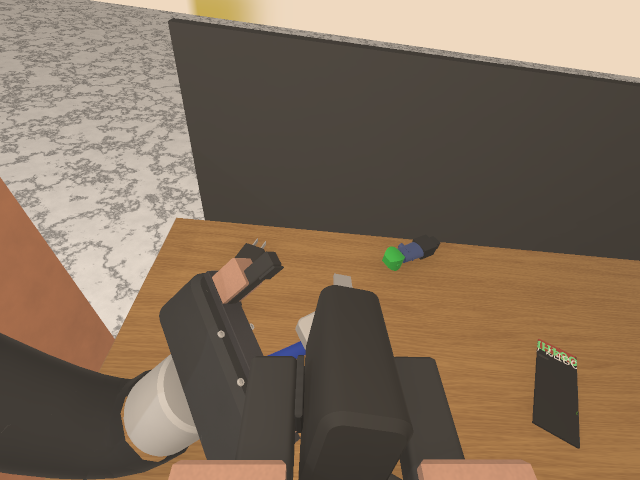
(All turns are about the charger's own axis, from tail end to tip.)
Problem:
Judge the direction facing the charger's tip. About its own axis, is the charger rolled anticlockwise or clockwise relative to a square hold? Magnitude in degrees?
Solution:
anticlockwise, 11 degrees

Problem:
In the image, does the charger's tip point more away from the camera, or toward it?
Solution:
away

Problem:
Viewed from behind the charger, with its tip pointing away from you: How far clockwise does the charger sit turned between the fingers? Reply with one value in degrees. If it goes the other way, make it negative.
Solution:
11
